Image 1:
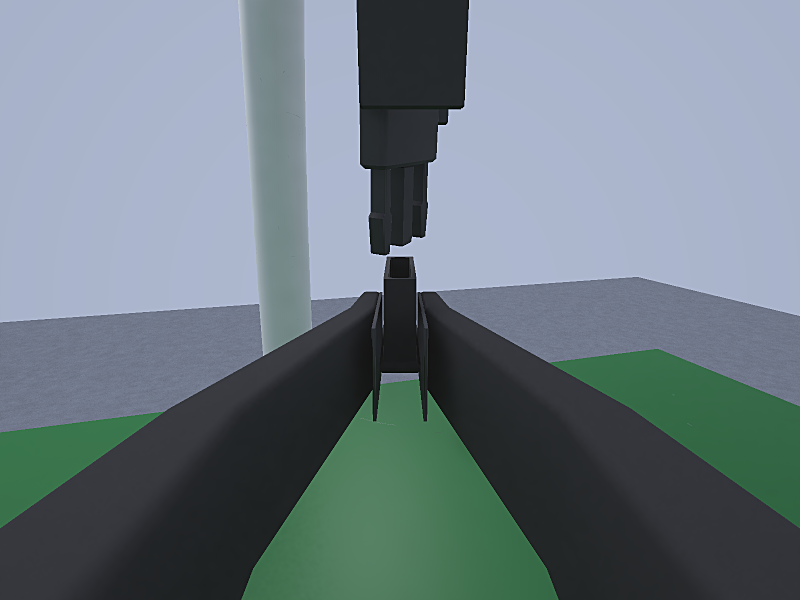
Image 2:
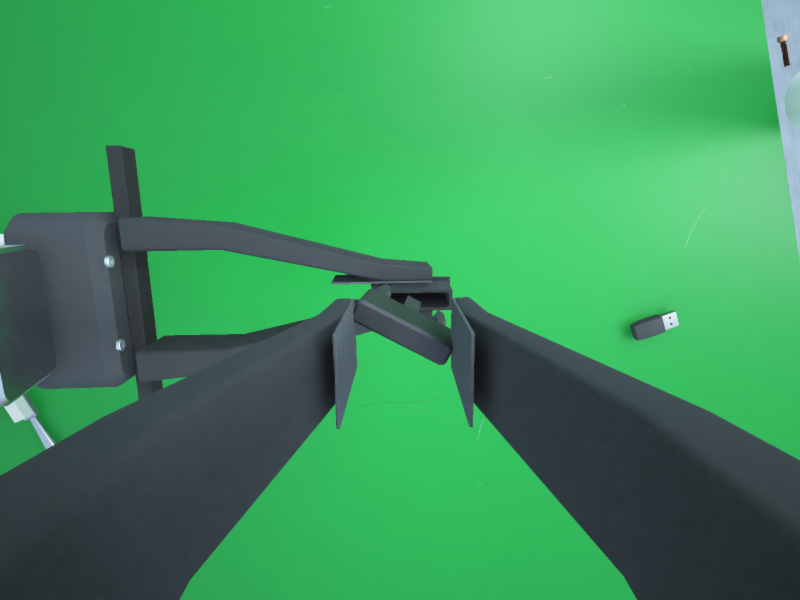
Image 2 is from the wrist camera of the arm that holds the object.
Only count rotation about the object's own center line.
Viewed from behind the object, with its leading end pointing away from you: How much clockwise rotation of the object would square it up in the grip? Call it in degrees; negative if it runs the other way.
-27
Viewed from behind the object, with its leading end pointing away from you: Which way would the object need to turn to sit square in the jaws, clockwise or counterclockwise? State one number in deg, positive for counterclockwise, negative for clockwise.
27
